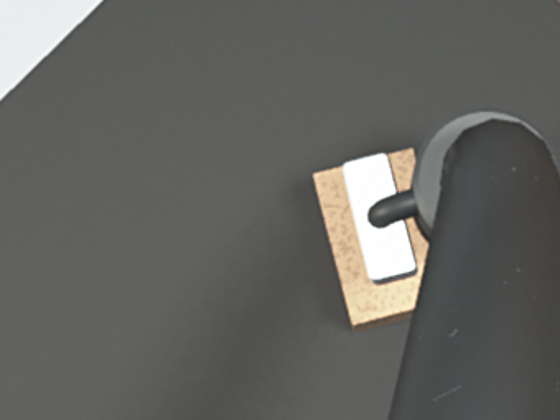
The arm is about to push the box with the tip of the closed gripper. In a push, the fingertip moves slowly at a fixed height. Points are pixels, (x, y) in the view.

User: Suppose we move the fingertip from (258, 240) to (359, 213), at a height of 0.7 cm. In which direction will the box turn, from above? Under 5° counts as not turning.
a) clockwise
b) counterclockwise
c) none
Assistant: a
